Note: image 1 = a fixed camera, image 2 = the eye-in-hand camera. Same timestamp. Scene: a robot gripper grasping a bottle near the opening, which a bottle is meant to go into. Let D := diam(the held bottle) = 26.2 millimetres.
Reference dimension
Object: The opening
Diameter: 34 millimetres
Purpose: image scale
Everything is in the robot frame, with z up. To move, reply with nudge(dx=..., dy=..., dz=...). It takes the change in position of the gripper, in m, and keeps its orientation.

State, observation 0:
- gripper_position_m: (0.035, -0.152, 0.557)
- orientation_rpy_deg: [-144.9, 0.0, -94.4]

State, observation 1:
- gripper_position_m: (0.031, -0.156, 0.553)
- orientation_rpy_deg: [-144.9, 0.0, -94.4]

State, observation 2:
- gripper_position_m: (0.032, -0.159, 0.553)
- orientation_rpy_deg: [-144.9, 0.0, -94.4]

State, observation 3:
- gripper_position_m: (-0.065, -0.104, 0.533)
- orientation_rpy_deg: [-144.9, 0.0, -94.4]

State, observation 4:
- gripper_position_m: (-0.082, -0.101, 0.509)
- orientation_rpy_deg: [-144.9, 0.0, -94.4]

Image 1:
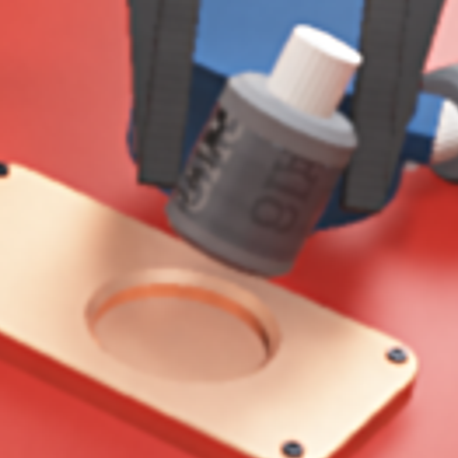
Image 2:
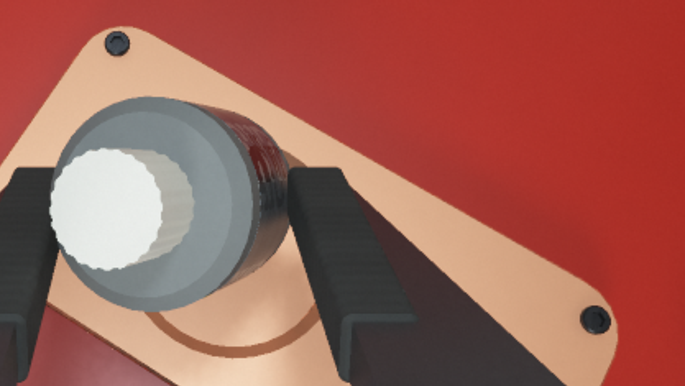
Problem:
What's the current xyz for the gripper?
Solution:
(-0.082, -0.101, 0.509)

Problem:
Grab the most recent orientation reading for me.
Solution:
[-144.9, 0.0, -94.4]

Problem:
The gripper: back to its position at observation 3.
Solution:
nudge(dx=0.017, dy=-0.003, dz=0.024)
